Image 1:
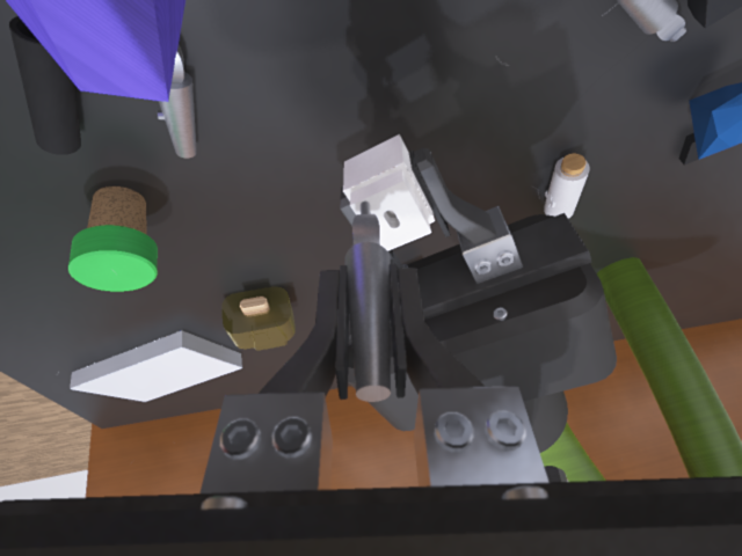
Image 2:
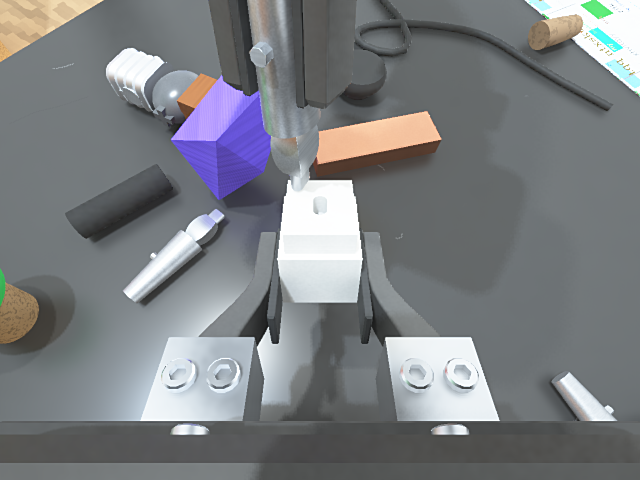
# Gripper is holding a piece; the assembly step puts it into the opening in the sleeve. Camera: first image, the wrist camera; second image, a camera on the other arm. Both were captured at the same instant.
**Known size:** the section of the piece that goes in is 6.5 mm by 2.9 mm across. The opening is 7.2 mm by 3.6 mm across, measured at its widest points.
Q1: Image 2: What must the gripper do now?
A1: Swing the piece's tail end 4° right and 7° away from the camera, pivoting on its tip. Turn it 27° counterclockwise, as seen from its tail end. Move the piece 4.6 mm right and 7.7 mm toward the camera. Then slide it straight in.

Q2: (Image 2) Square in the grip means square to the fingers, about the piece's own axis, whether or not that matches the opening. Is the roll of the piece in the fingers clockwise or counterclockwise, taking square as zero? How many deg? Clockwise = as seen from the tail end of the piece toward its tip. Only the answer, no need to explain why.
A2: 0°
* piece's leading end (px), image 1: (365, 209)
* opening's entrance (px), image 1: (391, 219)
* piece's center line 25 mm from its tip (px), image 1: (368, 278)
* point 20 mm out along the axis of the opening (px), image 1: (396, 265)
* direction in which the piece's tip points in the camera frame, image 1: [-0.04, -0.79, 0.61]
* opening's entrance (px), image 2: (320, 205)
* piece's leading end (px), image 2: (300, 183)
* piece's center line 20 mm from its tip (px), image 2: (291, 114)
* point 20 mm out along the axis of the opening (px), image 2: (320, 129)
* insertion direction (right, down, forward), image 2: [0.00, 0.70, 0.71]
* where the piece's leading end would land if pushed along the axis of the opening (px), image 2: (301, 186)
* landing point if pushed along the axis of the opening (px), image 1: (365, 207)
